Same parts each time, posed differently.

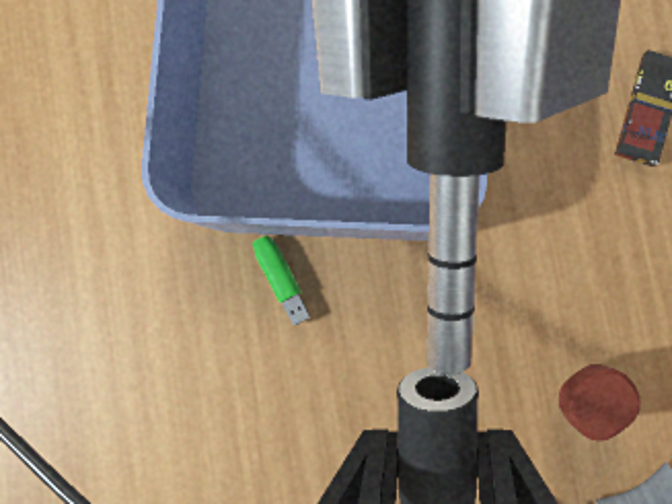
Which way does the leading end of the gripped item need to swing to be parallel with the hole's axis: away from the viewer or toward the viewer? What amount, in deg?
toward, 1°

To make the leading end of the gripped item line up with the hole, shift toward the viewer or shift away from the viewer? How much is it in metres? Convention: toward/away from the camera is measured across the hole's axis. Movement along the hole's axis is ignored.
away, 0.0037 m

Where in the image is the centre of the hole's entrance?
[437, 387]

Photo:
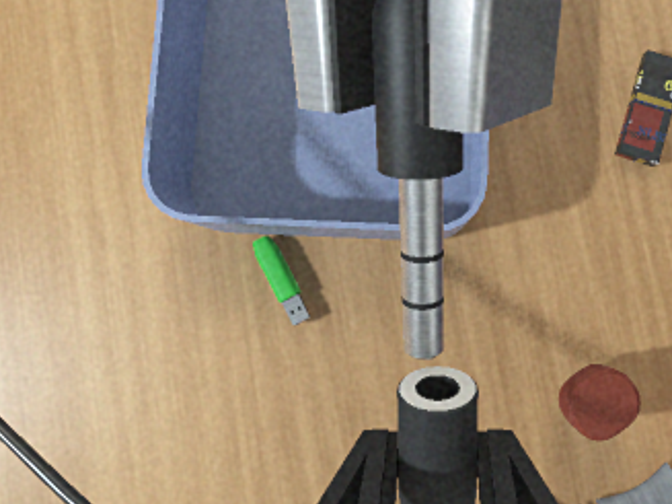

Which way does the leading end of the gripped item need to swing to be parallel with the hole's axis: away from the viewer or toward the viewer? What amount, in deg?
0°

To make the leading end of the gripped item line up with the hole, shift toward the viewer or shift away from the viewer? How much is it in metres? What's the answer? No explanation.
toward, 0.0068 m

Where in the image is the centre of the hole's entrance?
[437, 387]

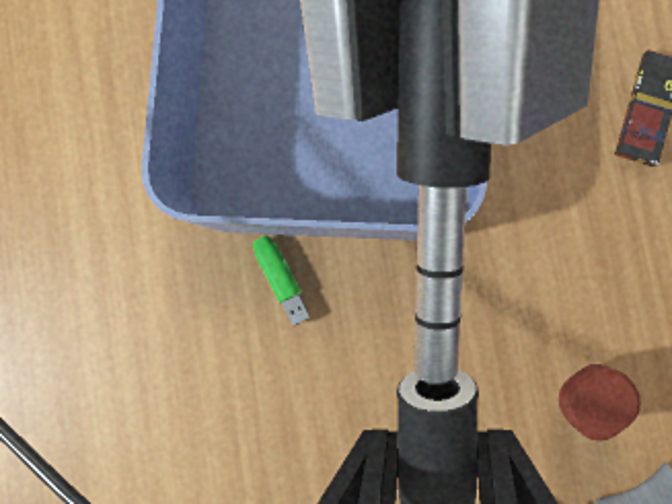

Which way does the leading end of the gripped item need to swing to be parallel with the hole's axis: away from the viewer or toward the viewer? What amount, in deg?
away, 2°

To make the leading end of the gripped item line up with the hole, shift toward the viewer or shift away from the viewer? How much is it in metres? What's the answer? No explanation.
away, 0.0017 m

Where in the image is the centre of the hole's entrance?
[437, 387]

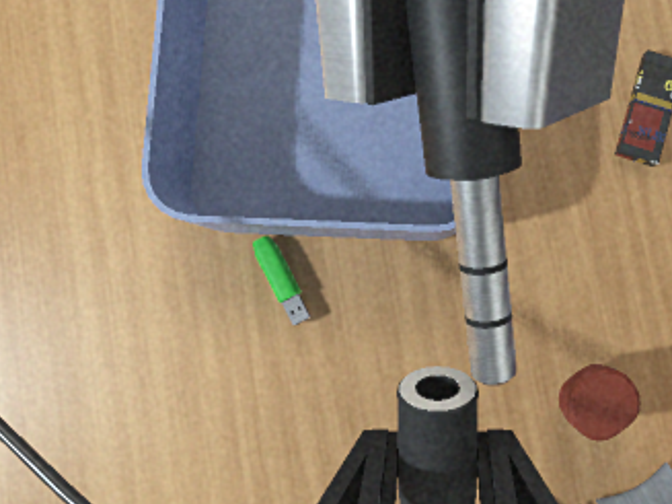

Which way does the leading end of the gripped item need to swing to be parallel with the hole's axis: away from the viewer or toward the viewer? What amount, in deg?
away, 3°

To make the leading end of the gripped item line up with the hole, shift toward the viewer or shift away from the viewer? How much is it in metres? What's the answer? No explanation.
away, 0.0048 m

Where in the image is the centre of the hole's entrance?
[437, 387]
